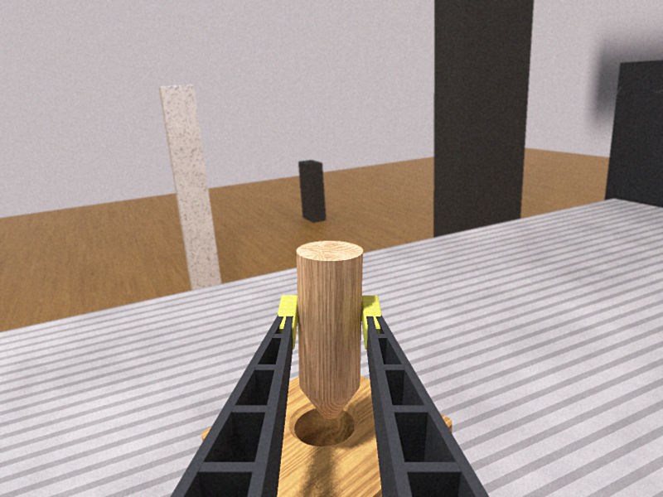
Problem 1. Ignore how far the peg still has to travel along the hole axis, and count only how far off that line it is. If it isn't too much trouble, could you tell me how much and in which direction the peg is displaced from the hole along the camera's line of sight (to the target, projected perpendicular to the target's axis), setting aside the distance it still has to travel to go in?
8.4 mm toward the camera
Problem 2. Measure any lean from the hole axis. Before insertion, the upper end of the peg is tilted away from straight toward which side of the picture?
Right
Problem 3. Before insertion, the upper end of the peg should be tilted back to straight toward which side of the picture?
Left
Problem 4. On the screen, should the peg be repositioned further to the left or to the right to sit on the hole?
It should be repositioned further to the left.
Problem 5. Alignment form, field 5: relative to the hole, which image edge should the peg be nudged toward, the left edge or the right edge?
Left edge
